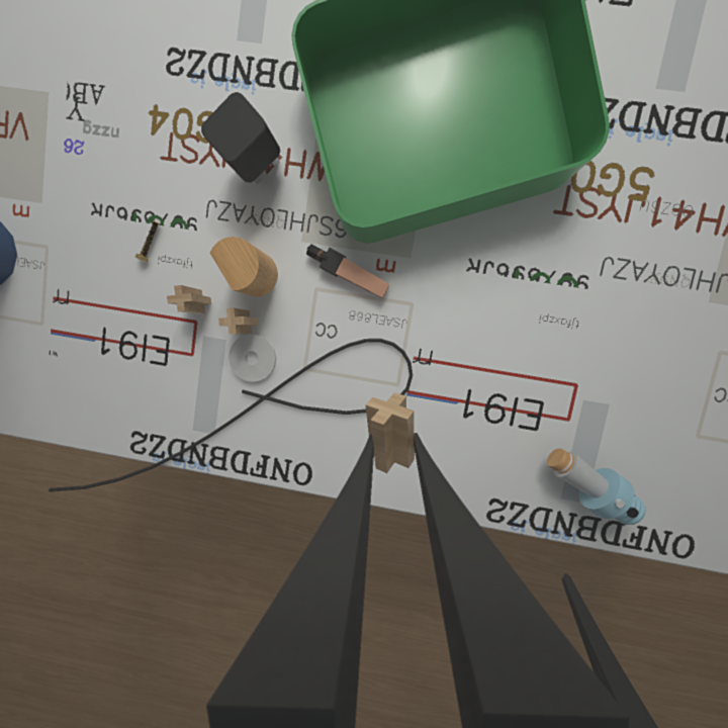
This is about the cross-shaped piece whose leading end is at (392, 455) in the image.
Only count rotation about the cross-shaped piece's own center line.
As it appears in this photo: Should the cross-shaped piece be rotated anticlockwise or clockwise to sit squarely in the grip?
anticlockwise

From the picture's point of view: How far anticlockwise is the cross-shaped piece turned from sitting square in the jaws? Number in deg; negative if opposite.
-30.5

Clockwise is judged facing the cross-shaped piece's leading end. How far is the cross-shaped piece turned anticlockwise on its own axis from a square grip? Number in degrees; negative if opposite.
30.5

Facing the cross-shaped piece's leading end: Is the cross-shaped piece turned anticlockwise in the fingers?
yes
